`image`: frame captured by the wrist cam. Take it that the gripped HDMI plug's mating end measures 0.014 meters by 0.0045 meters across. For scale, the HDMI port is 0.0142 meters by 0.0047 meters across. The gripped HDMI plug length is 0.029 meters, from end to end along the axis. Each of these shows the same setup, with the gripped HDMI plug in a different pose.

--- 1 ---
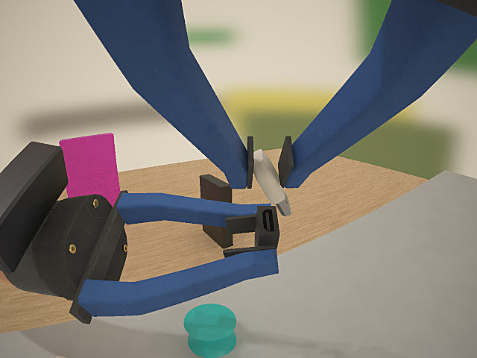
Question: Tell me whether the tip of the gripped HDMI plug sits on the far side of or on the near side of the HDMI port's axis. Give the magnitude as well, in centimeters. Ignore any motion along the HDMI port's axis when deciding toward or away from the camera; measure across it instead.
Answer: Far side, 0.48 cm
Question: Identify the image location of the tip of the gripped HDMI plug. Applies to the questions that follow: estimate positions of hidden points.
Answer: [285, 207]
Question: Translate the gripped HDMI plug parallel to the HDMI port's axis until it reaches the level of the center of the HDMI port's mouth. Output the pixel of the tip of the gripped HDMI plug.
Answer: [284, 215]
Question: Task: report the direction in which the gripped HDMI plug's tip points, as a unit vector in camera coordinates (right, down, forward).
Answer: [0.50, 0.78, 0.38]
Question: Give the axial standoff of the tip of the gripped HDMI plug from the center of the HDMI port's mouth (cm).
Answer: 0.48 cm

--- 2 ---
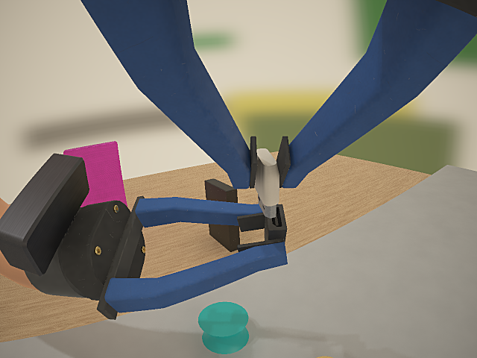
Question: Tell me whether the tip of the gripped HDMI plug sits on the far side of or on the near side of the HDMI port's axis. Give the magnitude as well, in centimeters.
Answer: Near side, 0.64 cm
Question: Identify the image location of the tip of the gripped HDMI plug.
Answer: [266, 208]
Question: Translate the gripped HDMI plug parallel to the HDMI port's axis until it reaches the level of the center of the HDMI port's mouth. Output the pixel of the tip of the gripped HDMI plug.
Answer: [265, 224]
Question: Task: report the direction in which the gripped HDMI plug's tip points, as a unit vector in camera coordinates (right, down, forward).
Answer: [0.07, 0.81, 0.58]
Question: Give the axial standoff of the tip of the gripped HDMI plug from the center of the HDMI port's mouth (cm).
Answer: 1.10 cm
